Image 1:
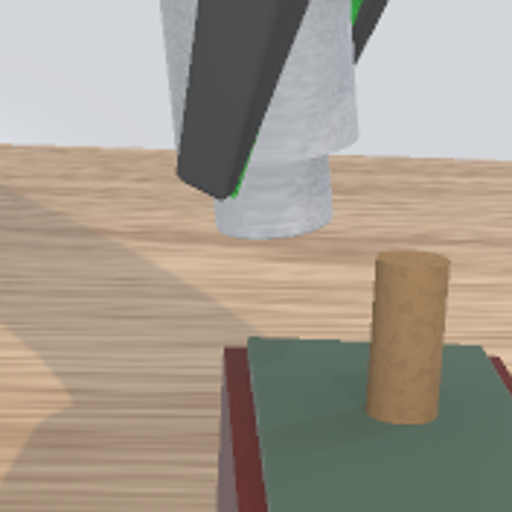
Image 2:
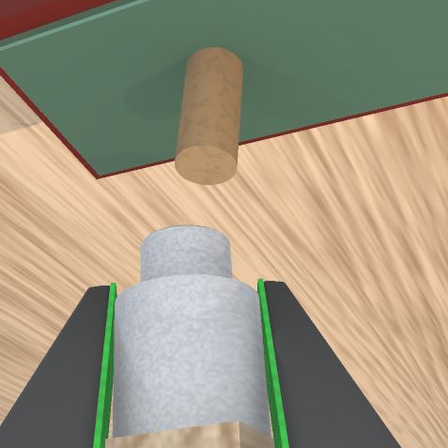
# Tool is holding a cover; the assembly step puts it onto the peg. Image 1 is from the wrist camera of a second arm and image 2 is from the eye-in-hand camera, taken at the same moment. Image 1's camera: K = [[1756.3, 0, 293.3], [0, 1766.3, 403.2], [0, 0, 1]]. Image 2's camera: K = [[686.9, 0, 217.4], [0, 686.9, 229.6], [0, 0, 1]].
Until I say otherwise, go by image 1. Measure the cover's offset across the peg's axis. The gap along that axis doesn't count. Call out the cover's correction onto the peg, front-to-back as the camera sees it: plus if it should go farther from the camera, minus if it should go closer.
-9 mm

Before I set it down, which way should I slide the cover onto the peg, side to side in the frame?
Right

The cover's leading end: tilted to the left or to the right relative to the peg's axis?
right

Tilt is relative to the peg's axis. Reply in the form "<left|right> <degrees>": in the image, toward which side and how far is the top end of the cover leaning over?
left 8

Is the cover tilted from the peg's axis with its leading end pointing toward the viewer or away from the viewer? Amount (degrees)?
away, 5°

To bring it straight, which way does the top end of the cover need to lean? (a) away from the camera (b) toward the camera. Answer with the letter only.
a
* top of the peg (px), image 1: (413, 258)
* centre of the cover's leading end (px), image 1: (274, 222)
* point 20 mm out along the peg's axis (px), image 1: (427, 77)
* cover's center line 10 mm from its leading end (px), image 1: (267, 138)
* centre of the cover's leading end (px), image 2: (185, 245)
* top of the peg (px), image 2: (205, 166)
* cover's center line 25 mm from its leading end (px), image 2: (191, 409)
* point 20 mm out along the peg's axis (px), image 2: (193, 301)
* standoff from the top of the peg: 1 mm
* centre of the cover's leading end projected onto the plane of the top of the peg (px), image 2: (186, 238)
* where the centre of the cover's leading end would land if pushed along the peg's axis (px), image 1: (274, 233)
